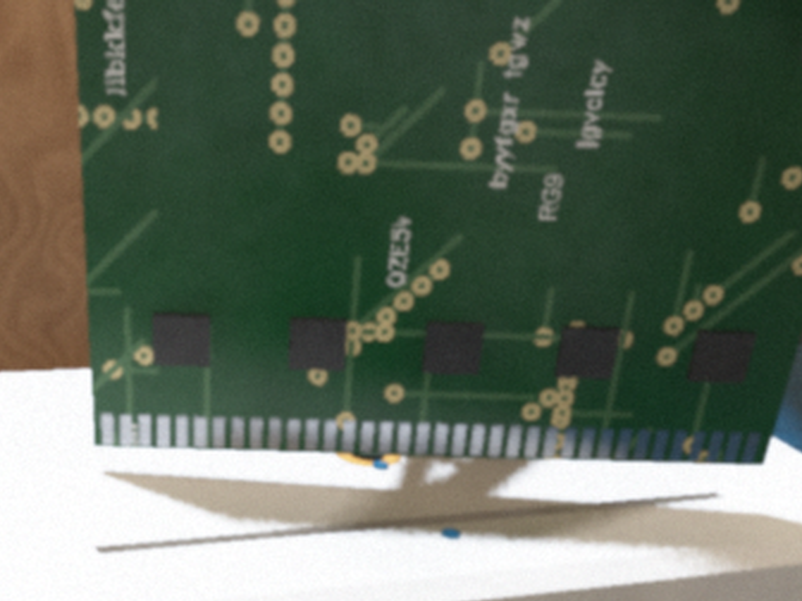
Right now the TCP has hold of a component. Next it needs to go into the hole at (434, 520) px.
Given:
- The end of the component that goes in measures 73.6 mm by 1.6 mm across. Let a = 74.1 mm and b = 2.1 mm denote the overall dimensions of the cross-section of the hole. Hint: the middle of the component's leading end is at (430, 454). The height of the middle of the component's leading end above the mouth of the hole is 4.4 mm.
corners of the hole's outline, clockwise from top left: (103, 544), (709, 491), (720, 499), (108, 554)
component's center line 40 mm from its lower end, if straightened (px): (490, 51)
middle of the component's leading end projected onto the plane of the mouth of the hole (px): (424, 491)
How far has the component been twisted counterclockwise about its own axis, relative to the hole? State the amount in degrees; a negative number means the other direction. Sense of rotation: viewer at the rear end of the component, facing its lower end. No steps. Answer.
-19
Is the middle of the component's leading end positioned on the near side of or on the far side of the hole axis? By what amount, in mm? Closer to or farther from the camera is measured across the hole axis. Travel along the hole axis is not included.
far side, 7.3 mm
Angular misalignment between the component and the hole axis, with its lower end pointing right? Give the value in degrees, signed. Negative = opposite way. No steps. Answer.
2
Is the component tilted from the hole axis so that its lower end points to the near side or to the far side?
far side
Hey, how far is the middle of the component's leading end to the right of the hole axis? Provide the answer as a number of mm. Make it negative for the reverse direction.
-1.6
